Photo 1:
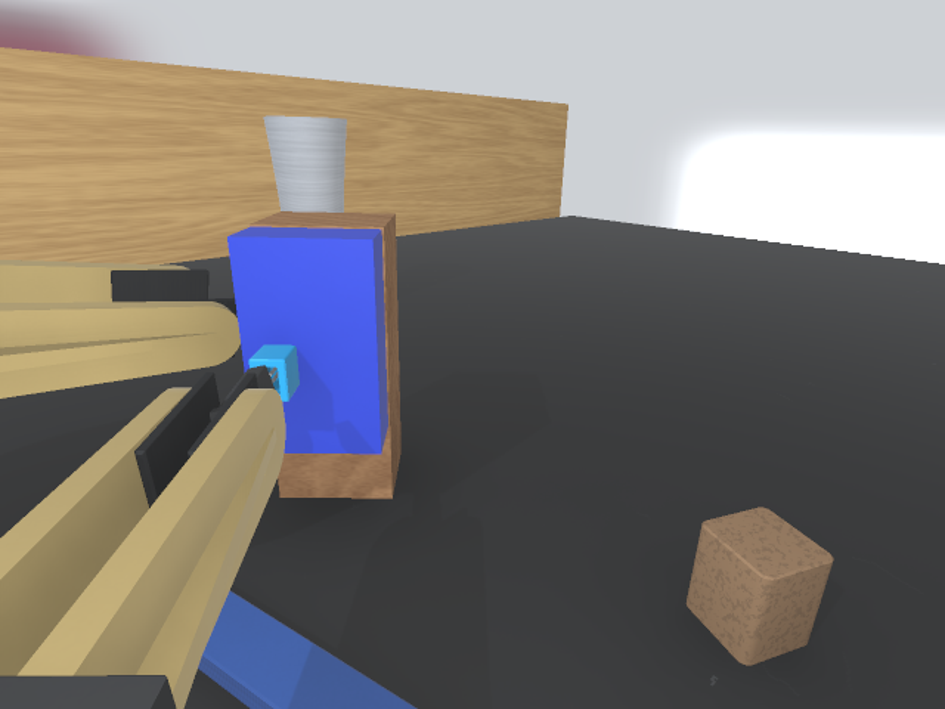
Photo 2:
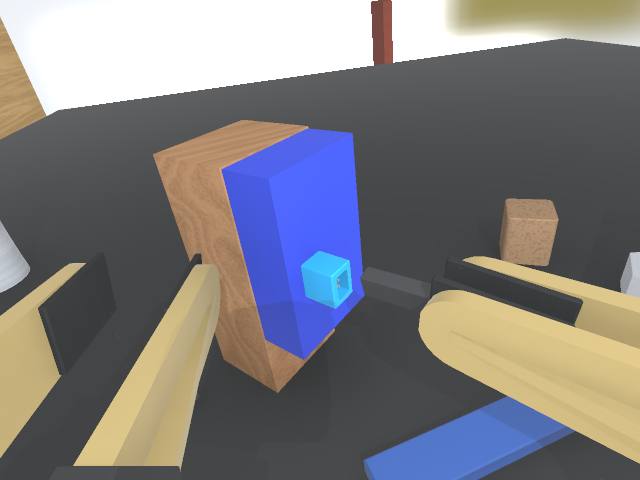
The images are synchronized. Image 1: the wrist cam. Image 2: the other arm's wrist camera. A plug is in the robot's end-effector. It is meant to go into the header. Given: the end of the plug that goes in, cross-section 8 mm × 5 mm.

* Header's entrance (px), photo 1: [268, 381]
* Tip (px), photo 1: [261, 380]
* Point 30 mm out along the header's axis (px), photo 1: [227, 434]
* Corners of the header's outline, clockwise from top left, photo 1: [256, 366], [277, 367], [280, 395], [260, 395]
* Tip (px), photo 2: [365, 280]
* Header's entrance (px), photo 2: [343, 284]
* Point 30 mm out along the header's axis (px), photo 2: [436, 318]
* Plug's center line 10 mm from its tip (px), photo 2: [397, 289]
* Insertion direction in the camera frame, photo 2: [-0.79, -0.24, 0.56]
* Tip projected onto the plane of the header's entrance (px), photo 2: [343, 273]
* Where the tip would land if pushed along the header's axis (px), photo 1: [271, 368]
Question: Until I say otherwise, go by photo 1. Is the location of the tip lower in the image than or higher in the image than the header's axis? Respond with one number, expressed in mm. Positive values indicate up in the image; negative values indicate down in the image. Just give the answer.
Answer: 3.8
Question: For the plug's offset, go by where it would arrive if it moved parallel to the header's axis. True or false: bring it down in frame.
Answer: True
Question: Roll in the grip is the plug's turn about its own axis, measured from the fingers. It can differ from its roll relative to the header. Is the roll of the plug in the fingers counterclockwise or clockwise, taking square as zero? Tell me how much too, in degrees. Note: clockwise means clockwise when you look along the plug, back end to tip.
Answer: 13° counterclockwise
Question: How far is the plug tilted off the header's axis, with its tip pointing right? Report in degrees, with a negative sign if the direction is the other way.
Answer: -3
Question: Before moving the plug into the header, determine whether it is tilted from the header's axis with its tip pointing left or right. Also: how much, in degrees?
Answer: 3° left
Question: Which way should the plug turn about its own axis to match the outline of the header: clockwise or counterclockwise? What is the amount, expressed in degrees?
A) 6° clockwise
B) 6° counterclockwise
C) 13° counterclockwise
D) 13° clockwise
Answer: D
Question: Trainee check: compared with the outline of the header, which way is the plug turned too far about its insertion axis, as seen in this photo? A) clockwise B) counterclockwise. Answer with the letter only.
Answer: B
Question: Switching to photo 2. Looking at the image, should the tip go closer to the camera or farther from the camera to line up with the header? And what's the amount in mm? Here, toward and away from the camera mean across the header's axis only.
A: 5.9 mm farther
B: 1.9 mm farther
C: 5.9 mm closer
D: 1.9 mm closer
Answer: B
